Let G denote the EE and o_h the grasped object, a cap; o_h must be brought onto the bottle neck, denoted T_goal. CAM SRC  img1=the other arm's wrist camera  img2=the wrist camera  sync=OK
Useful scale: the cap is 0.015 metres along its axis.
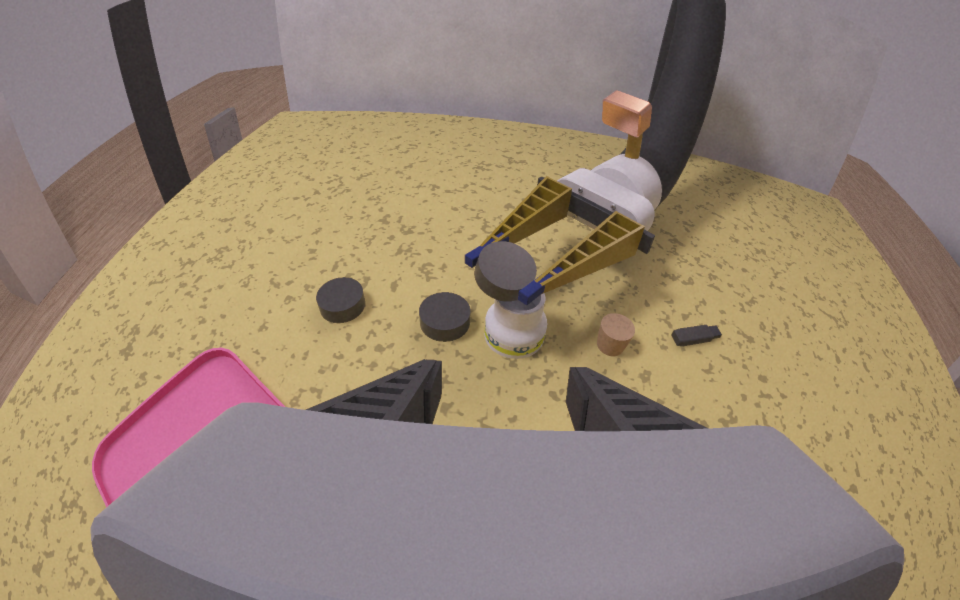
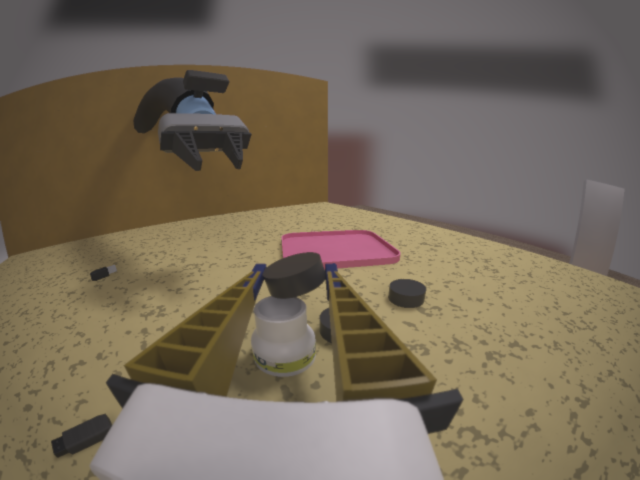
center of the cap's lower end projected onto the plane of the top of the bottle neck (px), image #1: (500, 291)
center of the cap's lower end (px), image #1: (502, 277)
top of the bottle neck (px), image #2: (279, 306)
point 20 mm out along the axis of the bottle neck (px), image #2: (277, 281)
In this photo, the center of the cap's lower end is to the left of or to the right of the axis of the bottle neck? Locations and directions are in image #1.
left
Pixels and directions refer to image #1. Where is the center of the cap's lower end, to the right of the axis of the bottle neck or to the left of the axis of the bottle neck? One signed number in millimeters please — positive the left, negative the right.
15
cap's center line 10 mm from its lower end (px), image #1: (506, 268)
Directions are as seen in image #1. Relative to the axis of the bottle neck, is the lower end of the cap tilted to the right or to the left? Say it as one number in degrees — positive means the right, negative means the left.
-12
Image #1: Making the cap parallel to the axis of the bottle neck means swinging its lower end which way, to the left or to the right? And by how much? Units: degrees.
right, 12°
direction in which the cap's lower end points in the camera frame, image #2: [0.26, 0.93, 0.27]
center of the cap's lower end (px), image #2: (297, 283)
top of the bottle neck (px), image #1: (520, 295)
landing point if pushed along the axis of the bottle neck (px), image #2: (298, 301)
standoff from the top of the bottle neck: 14 mm
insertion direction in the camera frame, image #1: [-0.04, 0.70, 0.71]
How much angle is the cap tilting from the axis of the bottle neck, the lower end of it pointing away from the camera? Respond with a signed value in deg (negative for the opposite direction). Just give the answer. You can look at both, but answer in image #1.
10
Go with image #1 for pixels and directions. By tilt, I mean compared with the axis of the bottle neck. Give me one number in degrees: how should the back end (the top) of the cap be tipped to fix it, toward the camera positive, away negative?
-10°
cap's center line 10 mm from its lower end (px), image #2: (293, 270)
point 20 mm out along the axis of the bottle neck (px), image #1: (523, 275)
